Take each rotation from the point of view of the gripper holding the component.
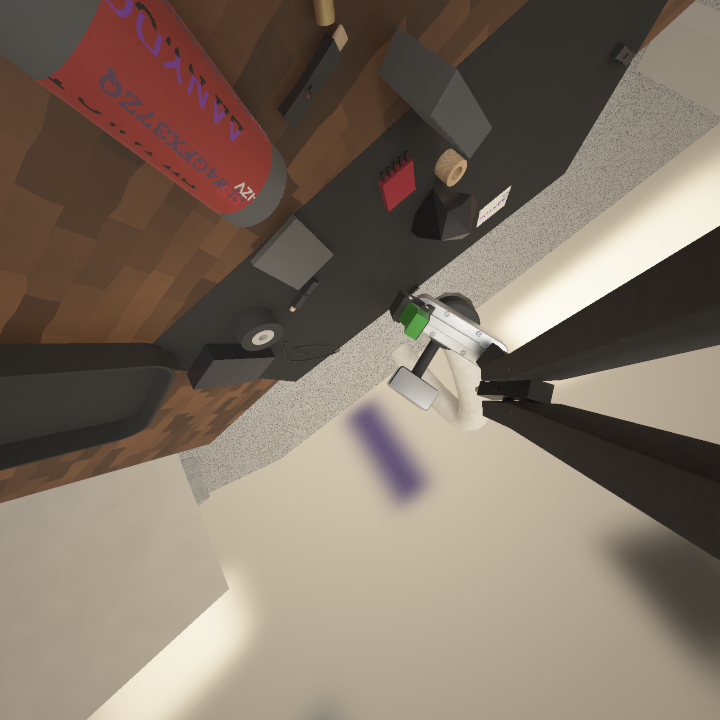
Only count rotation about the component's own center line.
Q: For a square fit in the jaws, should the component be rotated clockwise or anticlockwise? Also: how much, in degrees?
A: Anticlockwise, 16°
